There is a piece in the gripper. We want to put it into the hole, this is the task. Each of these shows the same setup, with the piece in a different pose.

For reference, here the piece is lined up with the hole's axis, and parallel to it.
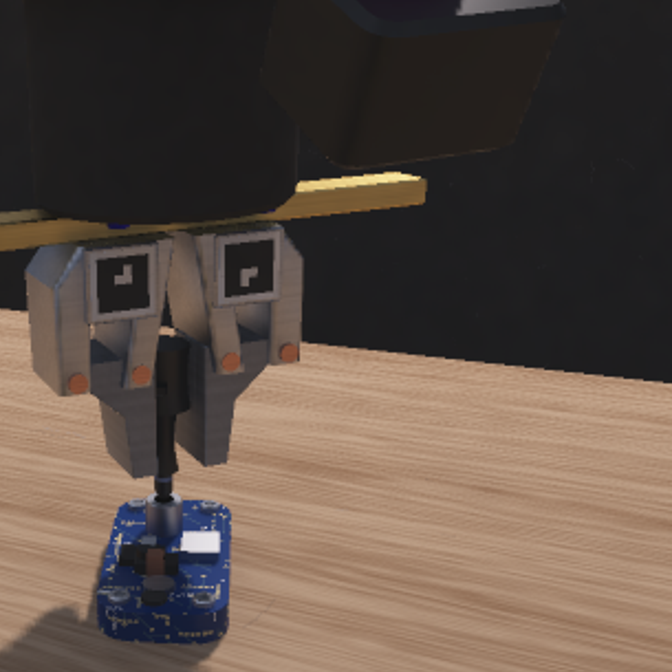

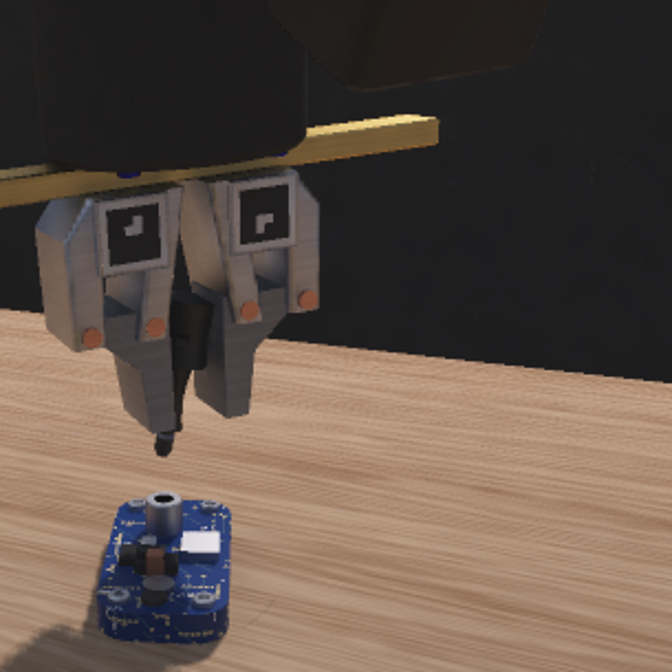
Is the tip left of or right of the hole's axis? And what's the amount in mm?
0.4 mm left

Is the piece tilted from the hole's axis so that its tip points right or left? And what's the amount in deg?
10° left
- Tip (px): [162, 454]

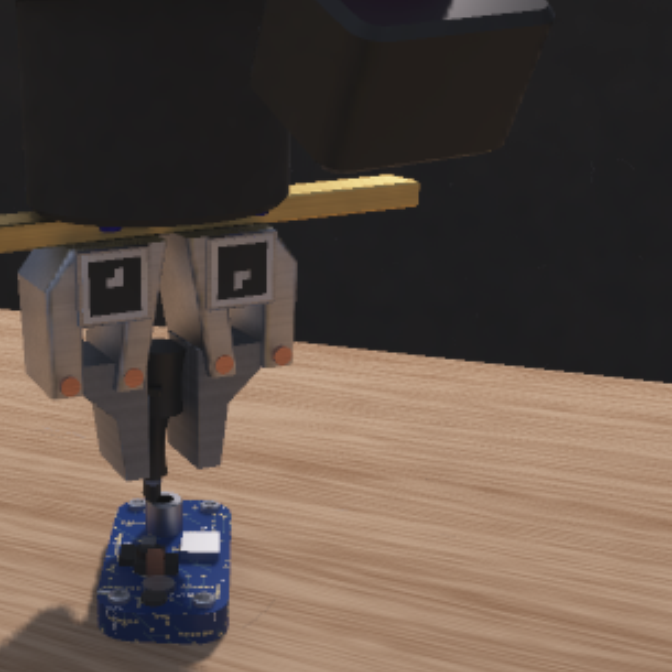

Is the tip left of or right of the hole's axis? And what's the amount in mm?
3.1 mm left

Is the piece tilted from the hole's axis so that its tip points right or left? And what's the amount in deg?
3° left
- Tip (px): [151, 499]

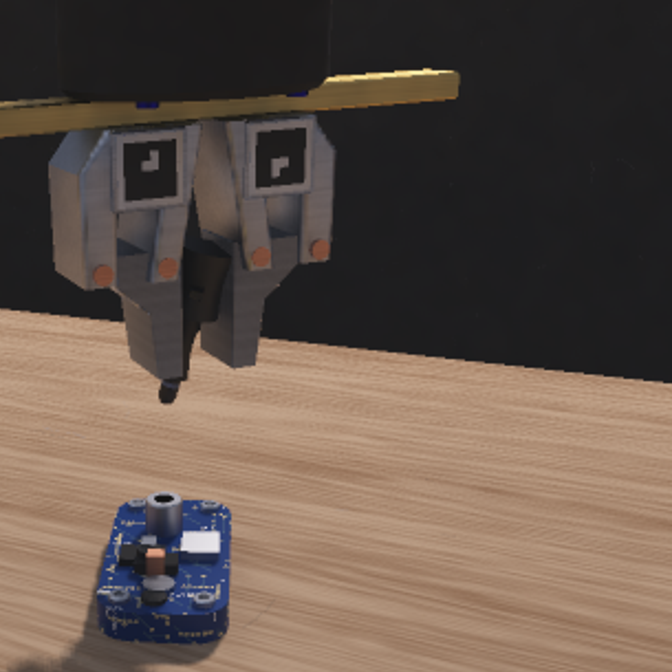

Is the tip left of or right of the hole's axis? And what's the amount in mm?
0.6 mm right

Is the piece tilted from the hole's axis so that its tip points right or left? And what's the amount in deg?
14° left
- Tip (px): [165, 402]

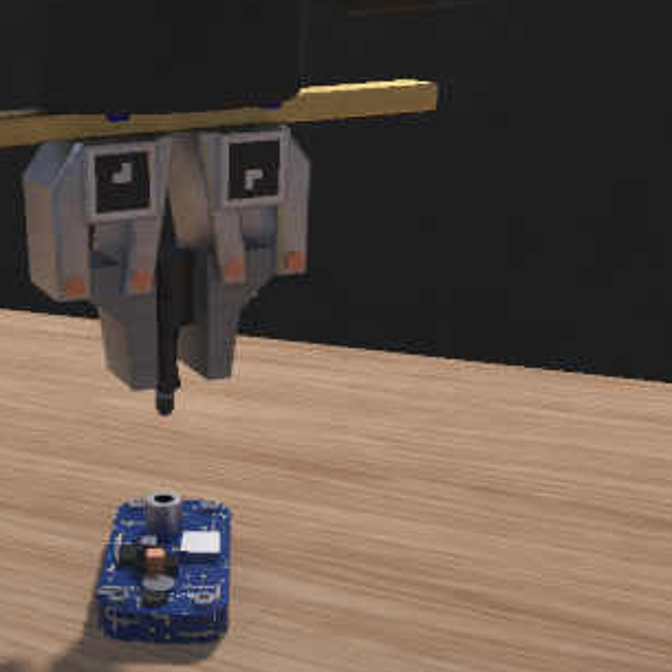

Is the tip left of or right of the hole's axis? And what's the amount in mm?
0.5 mm right

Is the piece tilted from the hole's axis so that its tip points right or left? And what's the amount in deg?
1° left
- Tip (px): [164, 413]

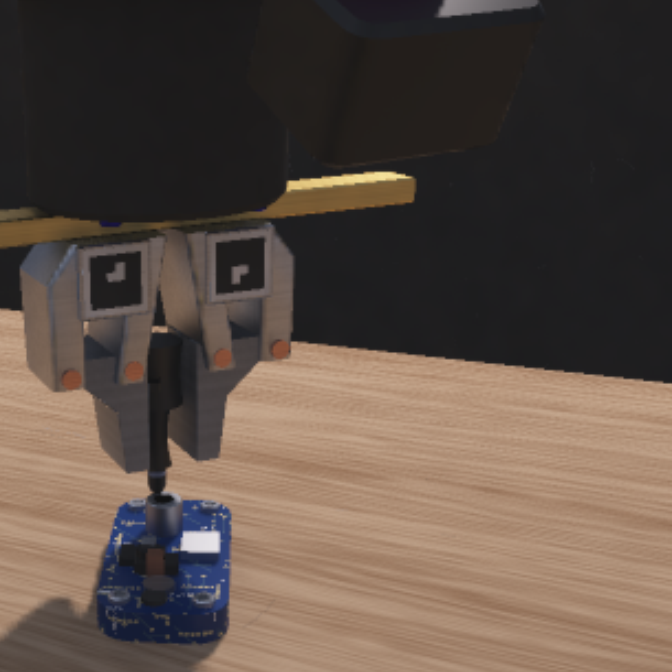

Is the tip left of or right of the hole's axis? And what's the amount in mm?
1.7 mm left

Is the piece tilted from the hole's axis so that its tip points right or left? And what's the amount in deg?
0°
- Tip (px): [157, 491]

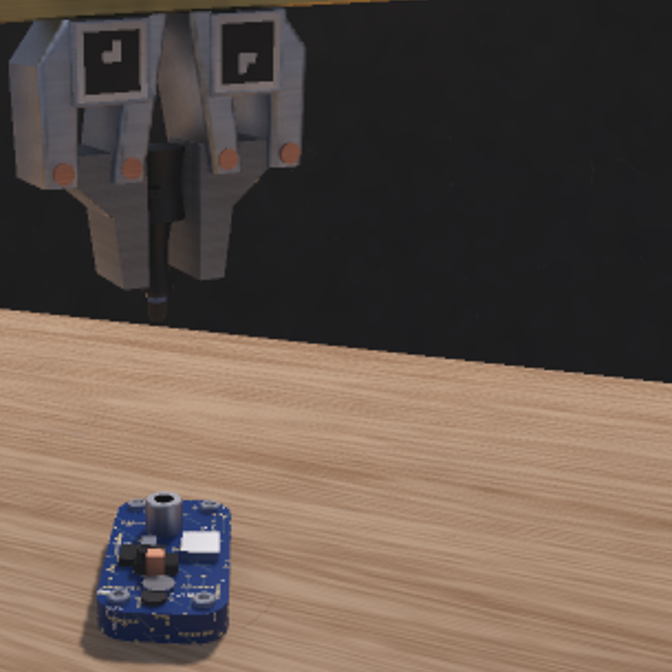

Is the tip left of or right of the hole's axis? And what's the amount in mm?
1.2 mm left

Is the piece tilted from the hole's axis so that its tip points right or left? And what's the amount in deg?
0°
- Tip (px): [157, 320]

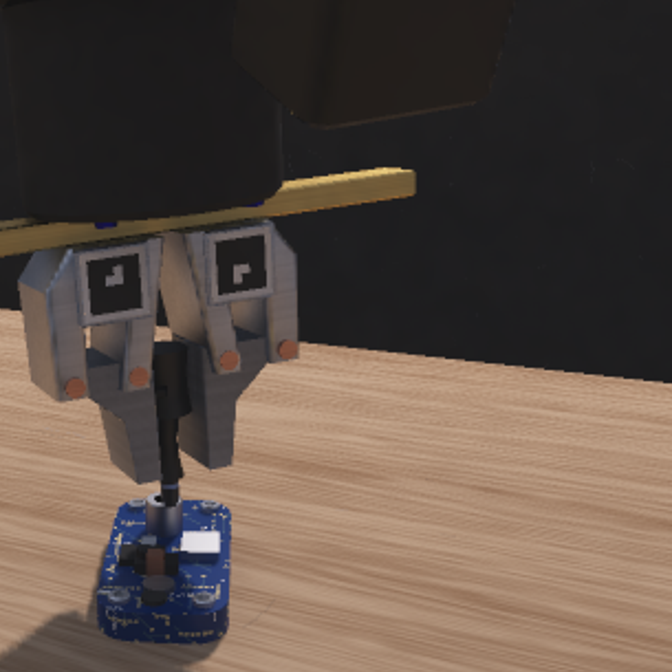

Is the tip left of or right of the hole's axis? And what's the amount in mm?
1.8 mm right

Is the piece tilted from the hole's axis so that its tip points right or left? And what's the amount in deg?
3° right
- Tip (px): [171, 504]
